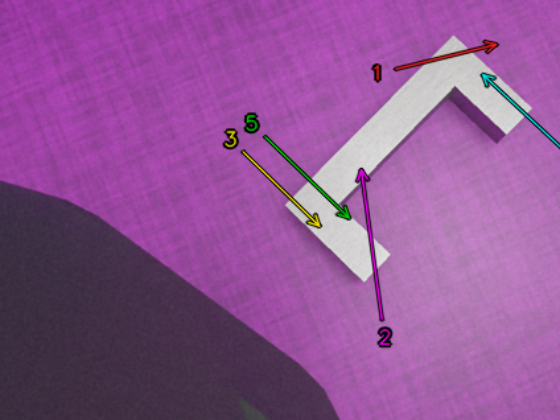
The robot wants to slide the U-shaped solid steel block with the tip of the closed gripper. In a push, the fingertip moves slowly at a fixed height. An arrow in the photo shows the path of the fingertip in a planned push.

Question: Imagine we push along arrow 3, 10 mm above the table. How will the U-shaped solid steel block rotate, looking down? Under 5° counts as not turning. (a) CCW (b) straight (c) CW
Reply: a
